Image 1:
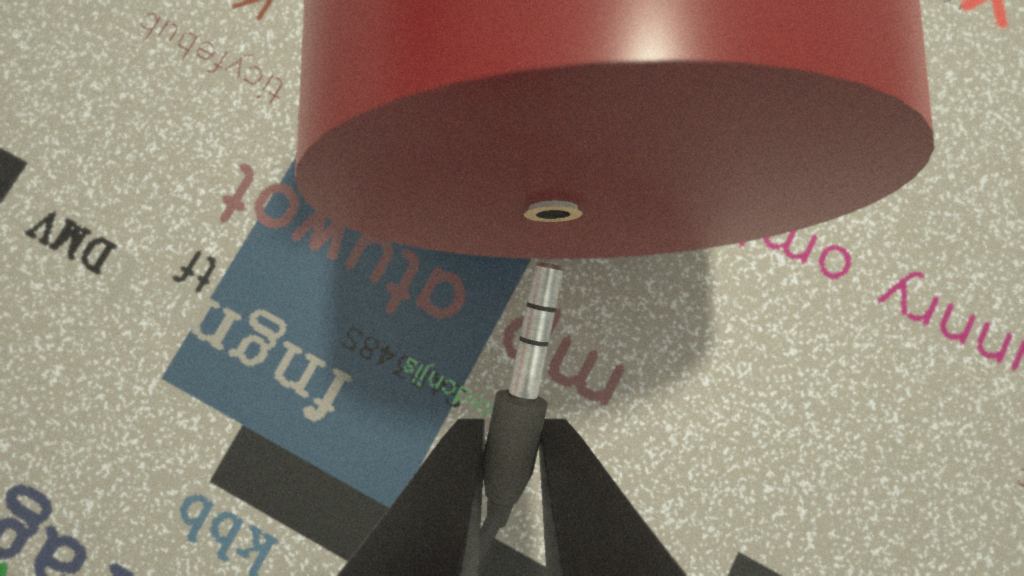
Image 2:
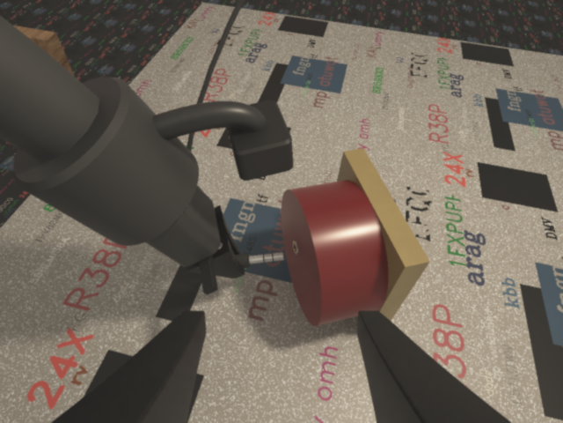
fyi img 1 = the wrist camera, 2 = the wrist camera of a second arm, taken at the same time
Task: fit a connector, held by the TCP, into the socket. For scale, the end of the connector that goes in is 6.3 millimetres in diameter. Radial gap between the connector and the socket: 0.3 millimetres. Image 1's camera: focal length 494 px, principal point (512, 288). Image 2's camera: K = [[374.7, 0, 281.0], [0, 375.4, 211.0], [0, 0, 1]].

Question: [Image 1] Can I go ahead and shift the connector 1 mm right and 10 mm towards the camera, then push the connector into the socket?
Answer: Not yet. Tilt the connector's tail end 12 degrees right and 9 degrees towards the camera, pivoting on its tip. Then make that move, and push it straight in.
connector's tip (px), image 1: (550, 263)
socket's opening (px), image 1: (553, 214)
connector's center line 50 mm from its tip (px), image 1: (503, 485)
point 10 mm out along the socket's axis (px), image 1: (553, 264)
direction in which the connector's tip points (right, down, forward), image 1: [0.20, -0.98, -0.06]
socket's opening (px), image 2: (294, 247)
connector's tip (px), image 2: (284, 256)
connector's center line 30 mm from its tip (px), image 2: (248, 260)
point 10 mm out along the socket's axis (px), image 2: (282, 249)
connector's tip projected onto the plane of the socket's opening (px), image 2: (294, 254)
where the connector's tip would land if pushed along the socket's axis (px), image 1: (549, 226)

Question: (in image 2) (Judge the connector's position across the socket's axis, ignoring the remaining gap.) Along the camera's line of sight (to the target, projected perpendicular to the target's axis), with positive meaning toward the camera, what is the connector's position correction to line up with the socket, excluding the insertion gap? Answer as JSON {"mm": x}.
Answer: {"mm": 8}

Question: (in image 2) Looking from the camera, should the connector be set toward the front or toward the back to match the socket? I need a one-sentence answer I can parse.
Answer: It should be set toward the front.
